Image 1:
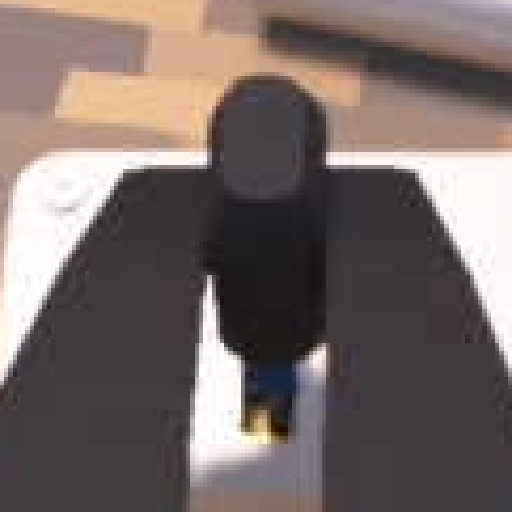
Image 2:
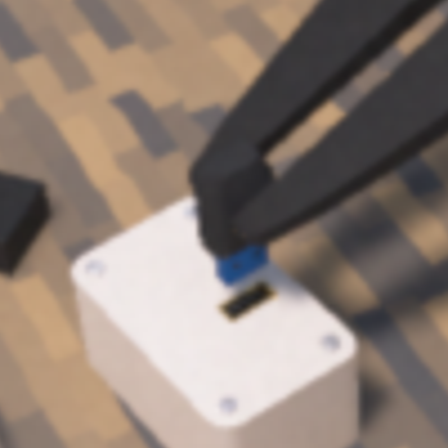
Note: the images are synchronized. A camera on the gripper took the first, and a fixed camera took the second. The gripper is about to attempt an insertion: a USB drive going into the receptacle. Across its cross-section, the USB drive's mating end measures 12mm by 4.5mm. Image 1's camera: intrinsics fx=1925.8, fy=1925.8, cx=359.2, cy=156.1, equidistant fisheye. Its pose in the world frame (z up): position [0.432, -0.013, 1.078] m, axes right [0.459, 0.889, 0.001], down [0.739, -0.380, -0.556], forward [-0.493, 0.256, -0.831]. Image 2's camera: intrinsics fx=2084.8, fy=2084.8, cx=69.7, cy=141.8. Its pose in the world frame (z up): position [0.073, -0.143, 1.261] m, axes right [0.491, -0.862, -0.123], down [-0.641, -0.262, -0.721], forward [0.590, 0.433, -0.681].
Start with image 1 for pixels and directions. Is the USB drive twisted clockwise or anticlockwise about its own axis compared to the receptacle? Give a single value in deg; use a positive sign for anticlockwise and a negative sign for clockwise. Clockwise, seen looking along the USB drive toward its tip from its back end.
0

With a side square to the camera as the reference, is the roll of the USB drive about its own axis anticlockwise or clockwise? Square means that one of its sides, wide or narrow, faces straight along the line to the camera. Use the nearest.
Clockwise

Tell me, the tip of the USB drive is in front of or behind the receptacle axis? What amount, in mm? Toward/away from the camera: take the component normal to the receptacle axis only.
In front, 0.6 mm
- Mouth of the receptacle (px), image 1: (265, 377)
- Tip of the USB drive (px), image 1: (278, 341)
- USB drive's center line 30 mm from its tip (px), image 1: (265, 169)
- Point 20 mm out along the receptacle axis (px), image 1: (256, 277)
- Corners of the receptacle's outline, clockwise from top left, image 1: (241, 322), (292, 322), (290, 435), (237, 435)
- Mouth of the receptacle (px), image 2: (247, 301)
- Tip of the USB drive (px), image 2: (242, 271)
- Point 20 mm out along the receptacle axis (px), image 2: (241, 240)
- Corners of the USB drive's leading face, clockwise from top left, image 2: (215, 277), (257, 253), (269, 264), (226, 289)
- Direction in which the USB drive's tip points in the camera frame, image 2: [0.12, 0.72, 0.68]
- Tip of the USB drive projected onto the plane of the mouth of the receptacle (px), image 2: (244, 296)
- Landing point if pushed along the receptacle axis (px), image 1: (281, 381)
